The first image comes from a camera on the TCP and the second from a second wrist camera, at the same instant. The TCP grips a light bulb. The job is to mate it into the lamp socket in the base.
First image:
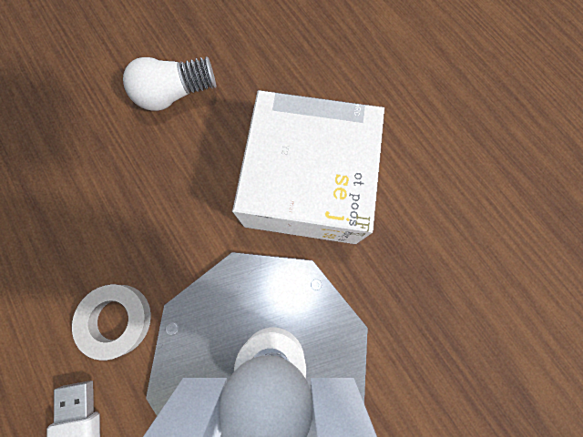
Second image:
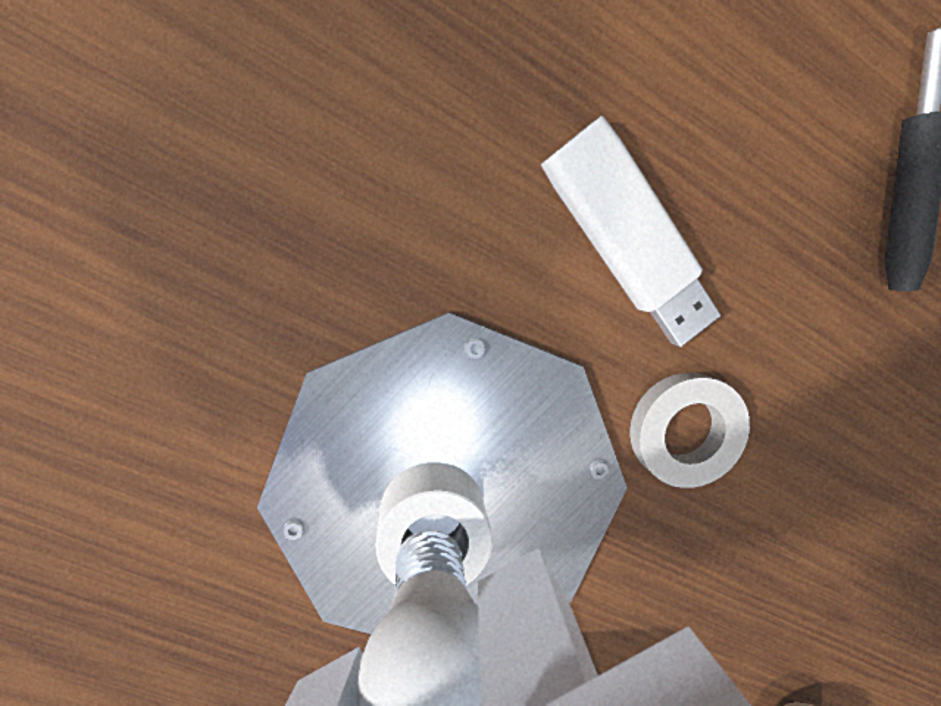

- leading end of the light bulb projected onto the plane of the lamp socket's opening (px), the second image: (428, 548)
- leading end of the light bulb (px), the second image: (428, 558)
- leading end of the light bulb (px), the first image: (274, 373)
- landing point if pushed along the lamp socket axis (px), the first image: (274, 371)
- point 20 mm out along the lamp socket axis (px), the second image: (439, 612)
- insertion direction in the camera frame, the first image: [0.00, 0.23, 0.97]
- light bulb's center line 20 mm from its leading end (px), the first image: (269, 394)
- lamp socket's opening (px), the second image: (435, 545)
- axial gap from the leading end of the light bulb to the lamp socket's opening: 3.2 mm
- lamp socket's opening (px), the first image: (269, 370)
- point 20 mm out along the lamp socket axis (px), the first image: (264, 389)
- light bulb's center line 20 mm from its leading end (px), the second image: (432, 630)

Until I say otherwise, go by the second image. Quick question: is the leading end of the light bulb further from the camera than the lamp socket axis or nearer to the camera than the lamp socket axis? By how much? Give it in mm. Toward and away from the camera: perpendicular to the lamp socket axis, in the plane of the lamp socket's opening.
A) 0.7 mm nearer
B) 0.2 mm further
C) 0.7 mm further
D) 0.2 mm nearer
C

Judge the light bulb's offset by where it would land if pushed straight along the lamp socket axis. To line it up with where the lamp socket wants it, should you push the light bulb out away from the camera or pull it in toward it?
Pull in

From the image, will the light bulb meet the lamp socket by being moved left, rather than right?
No

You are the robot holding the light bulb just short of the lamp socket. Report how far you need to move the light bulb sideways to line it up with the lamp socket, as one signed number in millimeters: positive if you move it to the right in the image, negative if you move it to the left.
+1.5 mm
